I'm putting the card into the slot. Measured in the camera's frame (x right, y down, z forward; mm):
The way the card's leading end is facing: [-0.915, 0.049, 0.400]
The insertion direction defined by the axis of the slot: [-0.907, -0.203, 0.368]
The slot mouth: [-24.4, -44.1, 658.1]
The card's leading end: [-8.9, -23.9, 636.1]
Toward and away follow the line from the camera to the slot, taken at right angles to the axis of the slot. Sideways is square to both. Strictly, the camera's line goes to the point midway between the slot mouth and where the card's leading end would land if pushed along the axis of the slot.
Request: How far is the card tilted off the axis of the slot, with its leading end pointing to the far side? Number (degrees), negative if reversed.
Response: +2.1
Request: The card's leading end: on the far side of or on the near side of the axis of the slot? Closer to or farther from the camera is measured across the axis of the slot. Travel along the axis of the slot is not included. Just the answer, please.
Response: near side
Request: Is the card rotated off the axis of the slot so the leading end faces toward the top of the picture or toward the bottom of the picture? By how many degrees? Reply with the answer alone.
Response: down, 14.4°
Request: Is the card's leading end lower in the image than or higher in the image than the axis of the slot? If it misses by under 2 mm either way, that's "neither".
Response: lower
